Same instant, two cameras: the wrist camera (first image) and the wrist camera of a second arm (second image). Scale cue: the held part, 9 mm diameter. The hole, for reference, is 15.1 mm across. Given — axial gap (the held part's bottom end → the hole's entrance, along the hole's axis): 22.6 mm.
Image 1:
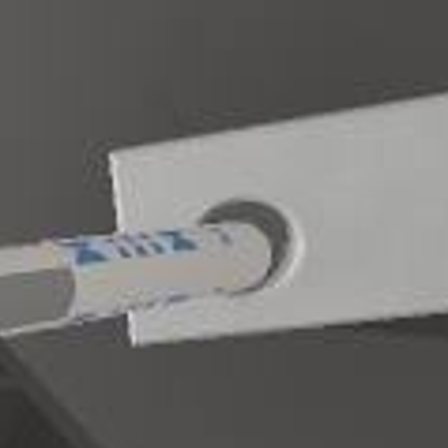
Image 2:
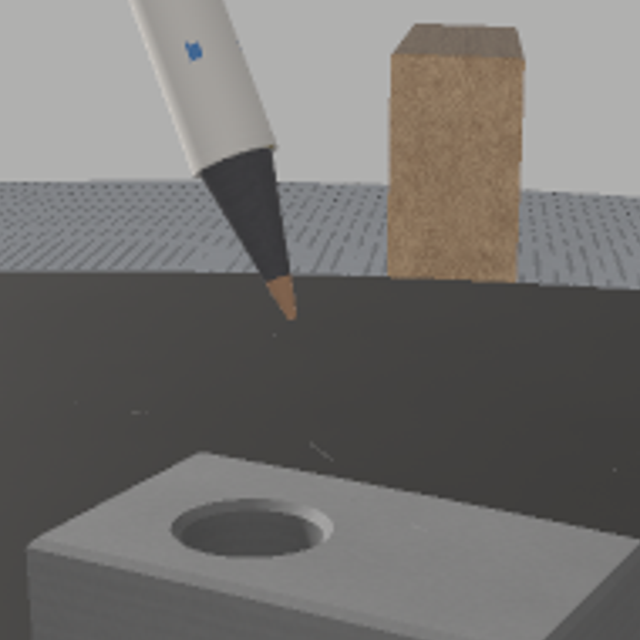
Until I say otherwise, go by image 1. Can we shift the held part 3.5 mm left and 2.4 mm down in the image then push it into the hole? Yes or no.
No. Swing the held part's back end 26.9° right, pivoting on its leading end. Then make that move, and push it straight in.
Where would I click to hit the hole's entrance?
(245, 248)
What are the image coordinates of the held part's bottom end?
(287, 248)
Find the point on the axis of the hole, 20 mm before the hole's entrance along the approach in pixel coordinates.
(256, 262)
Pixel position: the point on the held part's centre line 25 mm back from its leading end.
(208, 260)
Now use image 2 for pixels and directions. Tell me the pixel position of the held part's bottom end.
(292, 319)
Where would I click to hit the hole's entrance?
(251, 526)
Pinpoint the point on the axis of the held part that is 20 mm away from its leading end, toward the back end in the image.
(225, 135)
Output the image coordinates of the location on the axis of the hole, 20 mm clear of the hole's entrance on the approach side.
(250, 342)
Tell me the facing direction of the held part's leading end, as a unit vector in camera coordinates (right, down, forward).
[0.33, 0.93, 0.17]
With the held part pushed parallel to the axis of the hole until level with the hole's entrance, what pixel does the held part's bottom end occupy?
(292, 528)
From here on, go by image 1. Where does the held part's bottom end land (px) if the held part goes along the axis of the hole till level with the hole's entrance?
(270, 233)
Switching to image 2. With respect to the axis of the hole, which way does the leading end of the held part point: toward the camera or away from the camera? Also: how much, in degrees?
19.0° toward
